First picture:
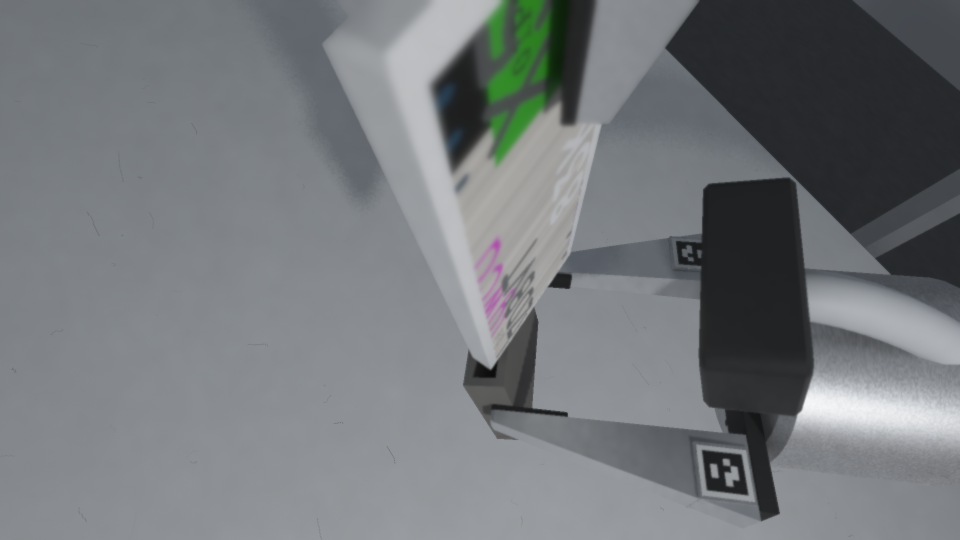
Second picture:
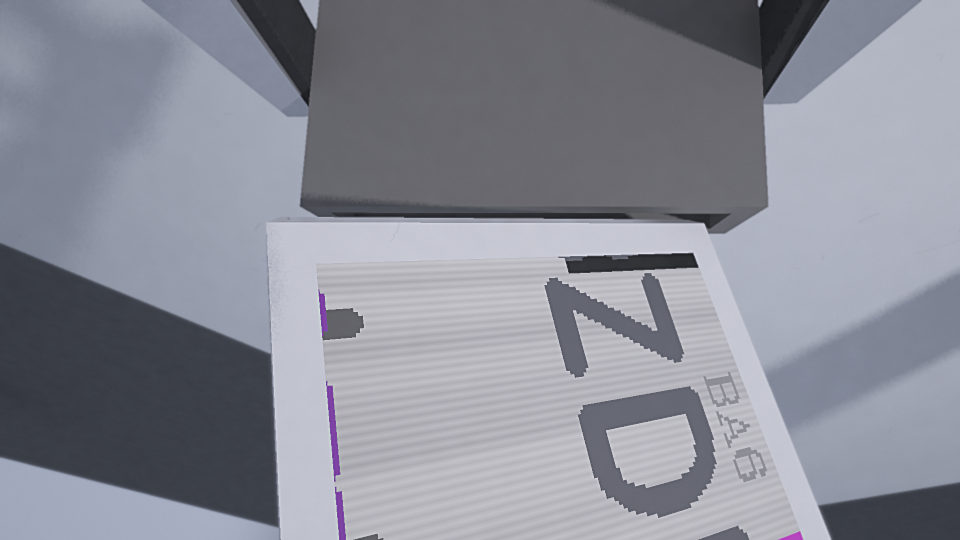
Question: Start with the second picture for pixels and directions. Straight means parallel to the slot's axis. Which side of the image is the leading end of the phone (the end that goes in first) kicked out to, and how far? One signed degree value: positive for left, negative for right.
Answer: 14°

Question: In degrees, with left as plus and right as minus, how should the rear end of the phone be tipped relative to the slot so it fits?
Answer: +14°

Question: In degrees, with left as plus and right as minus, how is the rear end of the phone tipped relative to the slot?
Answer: -14°

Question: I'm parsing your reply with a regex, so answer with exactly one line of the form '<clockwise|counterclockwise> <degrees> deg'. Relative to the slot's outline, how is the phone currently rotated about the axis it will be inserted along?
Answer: clockwise 30 deg

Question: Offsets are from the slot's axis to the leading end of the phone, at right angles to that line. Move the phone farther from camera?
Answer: Yes

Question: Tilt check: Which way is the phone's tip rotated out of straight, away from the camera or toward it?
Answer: The tip is rotated 12° away from the camera.

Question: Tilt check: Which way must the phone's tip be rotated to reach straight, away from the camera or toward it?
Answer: The tip must be rotated 12° toward the camera.

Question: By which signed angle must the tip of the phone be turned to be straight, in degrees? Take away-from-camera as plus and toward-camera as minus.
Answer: -12°

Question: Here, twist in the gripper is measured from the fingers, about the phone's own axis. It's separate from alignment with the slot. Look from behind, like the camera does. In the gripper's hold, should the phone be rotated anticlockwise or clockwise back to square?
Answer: It should be rotated anticlockwise by 30 degrees.

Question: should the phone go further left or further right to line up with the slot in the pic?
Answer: further right

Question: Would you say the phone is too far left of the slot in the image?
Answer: Yes

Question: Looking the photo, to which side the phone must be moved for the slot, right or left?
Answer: Right
